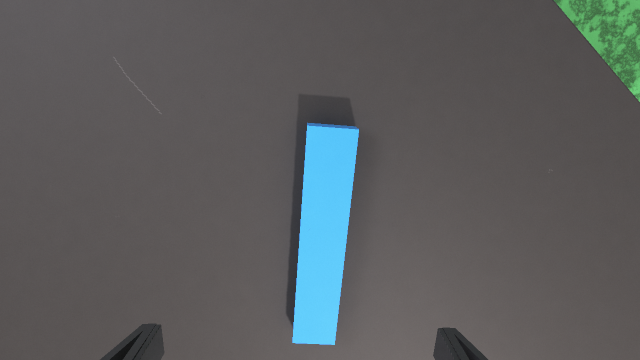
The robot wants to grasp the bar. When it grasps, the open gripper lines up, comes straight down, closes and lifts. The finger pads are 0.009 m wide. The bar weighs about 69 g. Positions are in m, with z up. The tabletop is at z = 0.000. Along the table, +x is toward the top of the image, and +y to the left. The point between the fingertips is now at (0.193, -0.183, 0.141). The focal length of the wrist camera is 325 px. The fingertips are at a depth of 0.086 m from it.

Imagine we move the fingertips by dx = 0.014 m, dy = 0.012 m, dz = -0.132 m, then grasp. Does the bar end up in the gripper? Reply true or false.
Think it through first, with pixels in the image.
Open fingertips: (230, 164) and (343, 168)
Their height above the table: 0.009 m
Way in: a finger hits the bar at (346, 163).
Answer: false

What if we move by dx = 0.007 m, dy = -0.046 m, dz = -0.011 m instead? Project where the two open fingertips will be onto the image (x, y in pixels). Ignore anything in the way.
(335, 286) and (574, 290)
